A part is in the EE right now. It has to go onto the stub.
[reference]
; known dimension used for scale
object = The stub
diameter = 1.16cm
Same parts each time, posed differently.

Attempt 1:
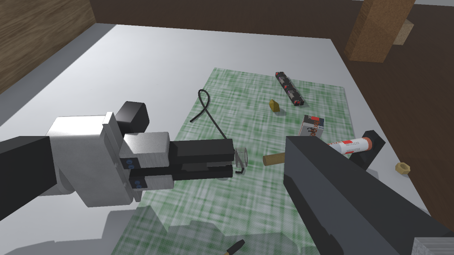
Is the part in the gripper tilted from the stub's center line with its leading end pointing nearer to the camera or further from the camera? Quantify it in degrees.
Nearer, 5 degrees
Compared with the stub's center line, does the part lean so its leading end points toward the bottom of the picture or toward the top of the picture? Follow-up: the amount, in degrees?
Down, 6 degrees
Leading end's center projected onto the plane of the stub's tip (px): (261, 154)

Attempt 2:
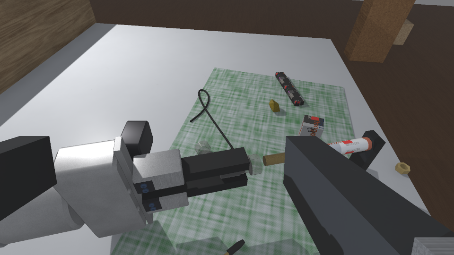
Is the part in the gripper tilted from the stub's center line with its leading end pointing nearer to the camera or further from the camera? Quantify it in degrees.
Nearer, 2 degrees
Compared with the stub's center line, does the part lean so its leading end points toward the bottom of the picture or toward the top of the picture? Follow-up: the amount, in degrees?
Up, 1 degree
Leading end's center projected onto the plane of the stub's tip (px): (264, 162)

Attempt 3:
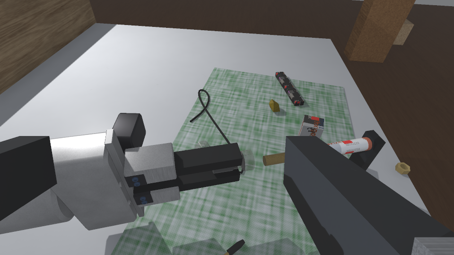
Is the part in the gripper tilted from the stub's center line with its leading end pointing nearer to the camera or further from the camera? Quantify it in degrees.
0 degrees
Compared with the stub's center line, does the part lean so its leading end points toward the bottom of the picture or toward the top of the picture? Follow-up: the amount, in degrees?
0 degrees
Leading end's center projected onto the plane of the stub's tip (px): (262, 157)

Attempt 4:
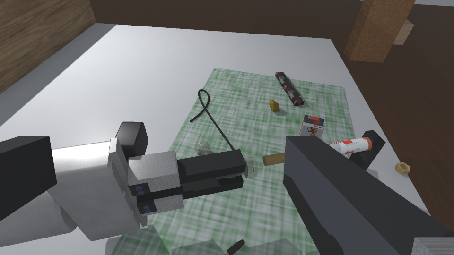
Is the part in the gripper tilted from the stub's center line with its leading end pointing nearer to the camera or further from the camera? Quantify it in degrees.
Nearer, 2 degrees
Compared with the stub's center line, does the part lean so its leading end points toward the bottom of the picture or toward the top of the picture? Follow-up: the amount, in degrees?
Down, 3 degrees
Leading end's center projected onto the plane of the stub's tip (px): (264, 165)

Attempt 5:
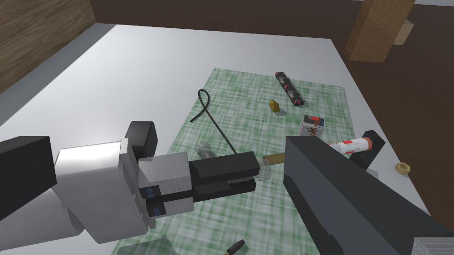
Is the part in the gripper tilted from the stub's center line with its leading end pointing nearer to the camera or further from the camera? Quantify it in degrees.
Further, 1 degree
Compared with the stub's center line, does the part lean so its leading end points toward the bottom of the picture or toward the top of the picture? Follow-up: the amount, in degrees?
Down, 1 degree
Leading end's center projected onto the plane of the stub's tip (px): (268, 168)

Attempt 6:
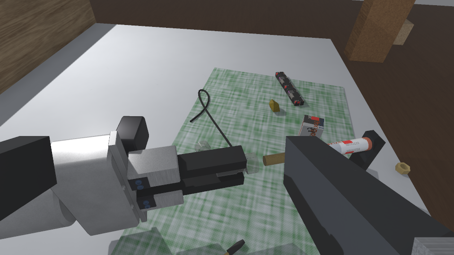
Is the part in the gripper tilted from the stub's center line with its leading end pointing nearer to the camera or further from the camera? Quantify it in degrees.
0 degrees
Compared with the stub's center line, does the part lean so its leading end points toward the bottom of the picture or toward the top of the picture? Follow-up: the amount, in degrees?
0 degrees
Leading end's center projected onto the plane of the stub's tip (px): (264, 160)
